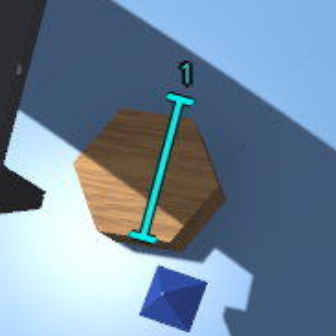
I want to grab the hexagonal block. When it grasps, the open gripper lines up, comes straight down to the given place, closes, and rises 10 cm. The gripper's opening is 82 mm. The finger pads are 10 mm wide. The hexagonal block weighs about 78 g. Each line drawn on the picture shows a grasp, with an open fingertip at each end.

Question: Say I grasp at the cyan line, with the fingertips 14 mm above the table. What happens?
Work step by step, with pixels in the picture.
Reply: Open fingertips: (143, 237) and (180, 99)
Way in: a finger hits the hexagonal block at (125, 229).
Answer: A finger hits the hexagonal block on the way in.
